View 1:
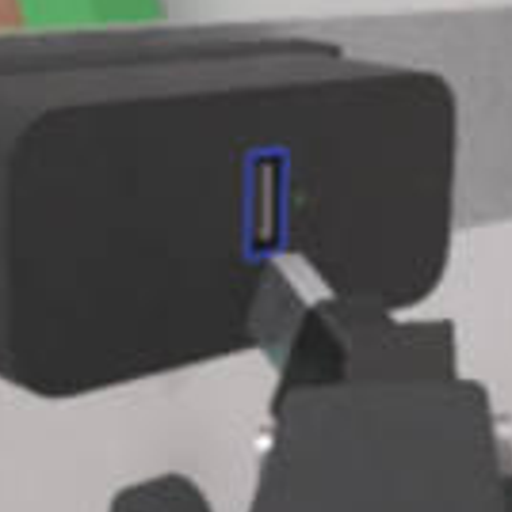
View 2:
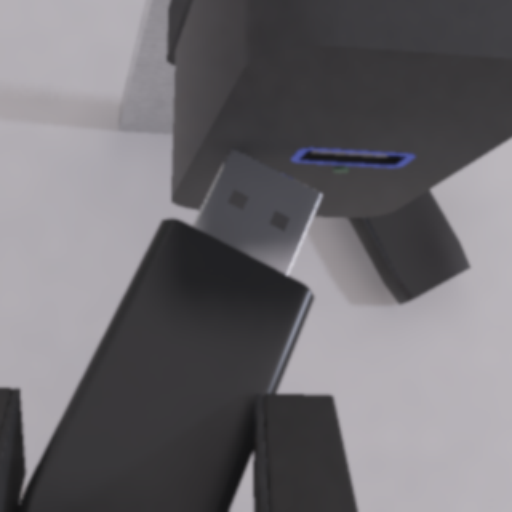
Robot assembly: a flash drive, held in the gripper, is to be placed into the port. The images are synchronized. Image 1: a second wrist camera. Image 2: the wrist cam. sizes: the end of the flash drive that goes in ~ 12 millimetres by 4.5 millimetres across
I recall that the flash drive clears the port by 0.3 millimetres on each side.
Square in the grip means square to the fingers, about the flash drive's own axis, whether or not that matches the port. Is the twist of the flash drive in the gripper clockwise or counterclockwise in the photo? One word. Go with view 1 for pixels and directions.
clockwise
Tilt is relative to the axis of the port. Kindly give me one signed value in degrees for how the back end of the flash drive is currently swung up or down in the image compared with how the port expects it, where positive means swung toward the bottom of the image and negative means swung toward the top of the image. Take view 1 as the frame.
+26°
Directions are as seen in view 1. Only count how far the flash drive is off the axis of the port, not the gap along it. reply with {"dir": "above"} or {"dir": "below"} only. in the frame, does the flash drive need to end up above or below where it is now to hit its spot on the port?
{"dir": "above"}
